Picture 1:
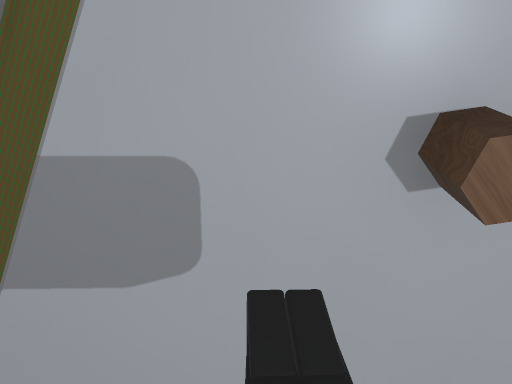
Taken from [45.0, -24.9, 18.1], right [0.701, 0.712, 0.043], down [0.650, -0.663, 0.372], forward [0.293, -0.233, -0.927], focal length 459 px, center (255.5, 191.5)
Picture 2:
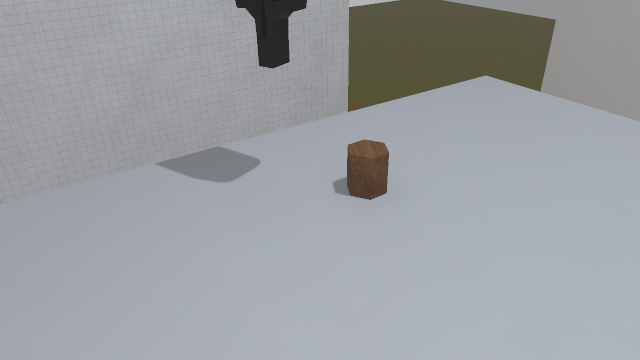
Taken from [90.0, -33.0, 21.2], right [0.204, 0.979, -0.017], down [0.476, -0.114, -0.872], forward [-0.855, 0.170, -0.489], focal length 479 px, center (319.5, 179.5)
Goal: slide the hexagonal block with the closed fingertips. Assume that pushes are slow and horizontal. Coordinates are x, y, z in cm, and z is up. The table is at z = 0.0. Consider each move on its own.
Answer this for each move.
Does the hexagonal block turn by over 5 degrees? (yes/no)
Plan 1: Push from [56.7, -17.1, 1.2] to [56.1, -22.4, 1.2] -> yes
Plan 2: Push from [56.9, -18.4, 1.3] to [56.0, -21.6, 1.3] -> yes
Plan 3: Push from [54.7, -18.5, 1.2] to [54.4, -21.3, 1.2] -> yes
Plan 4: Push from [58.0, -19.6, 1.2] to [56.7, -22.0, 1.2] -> yes
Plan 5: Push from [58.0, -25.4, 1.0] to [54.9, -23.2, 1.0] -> yes
